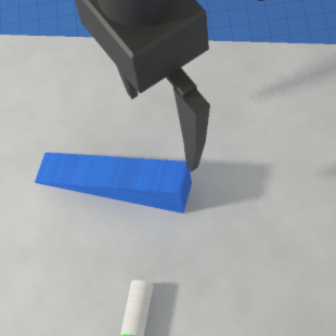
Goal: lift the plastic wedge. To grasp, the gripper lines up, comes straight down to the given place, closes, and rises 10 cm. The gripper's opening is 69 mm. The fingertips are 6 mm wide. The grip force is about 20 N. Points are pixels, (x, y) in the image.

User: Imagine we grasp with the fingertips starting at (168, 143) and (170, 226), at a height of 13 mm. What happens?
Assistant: It's held firmly, and lifts cleanly.
